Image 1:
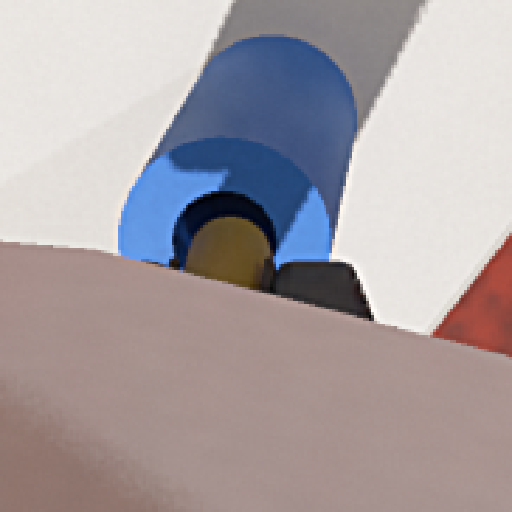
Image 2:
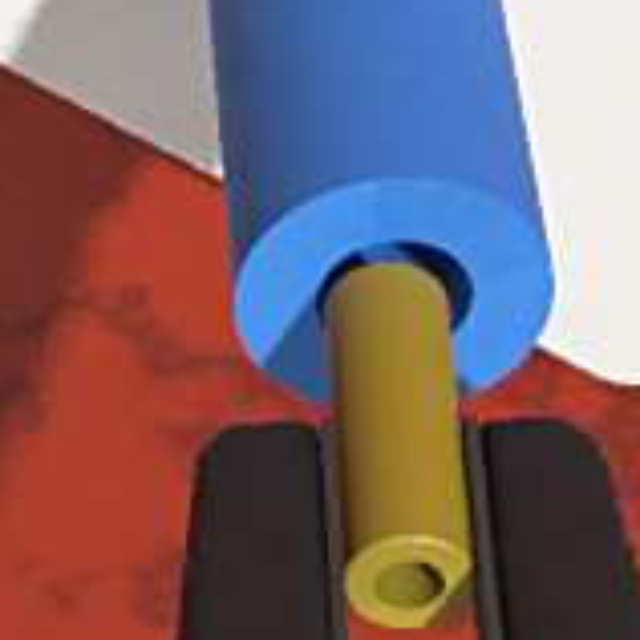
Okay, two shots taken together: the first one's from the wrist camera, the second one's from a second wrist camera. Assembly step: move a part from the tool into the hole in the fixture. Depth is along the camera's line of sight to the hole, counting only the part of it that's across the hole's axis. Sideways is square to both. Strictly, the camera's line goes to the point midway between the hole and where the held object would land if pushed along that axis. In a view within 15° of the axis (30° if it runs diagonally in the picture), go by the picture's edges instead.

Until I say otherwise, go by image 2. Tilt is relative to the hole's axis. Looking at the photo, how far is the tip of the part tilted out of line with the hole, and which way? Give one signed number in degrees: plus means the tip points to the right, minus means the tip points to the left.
2°
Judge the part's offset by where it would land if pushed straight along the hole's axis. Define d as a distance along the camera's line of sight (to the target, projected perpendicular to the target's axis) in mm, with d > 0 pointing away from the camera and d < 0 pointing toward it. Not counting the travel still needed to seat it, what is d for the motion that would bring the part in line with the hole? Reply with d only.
1
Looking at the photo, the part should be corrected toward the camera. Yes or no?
No
